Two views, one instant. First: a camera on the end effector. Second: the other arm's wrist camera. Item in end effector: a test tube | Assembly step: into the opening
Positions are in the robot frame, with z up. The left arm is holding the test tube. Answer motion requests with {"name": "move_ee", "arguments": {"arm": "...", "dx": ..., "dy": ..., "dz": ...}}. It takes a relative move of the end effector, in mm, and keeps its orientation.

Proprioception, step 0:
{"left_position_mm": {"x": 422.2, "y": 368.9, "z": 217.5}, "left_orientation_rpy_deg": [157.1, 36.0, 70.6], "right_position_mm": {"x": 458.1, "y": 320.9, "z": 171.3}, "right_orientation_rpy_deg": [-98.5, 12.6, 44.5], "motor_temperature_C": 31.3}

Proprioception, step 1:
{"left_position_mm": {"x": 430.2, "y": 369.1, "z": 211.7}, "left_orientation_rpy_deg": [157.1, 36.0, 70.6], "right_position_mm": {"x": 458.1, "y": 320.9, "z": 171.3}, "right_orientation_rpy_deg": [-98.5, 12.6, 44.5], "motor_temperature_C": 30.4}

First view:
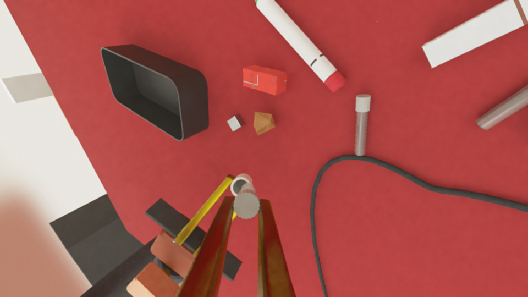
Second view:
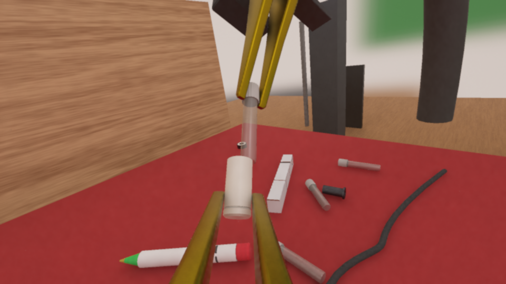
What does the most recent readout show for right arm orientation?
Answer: [-98.5, 12.6, 44.5]
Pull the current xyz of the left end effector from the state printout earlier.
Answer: {"x": 430.2, "y": 369.1, "z": 211.7}
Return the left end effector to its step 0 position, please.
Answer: {"name": "move_ee", "arguments": {"arm": "left", "dx": -8.0, "dy": -0.2, "dz": 5.8}}
